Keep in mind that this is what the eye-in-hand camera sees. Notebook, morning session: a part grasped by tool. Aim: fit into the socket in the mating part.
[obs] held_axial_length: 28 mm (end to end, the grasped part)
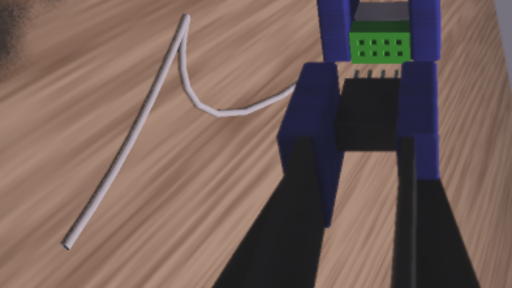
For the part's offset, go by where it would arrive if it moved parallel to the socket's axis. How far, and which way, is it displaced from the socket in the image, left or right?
0.9 mm right
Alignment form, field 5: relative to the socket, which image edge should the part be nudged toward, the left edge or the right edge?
Left edge
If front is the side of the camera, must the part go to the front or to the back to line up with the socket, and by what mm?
To the front, 3.4 mm.
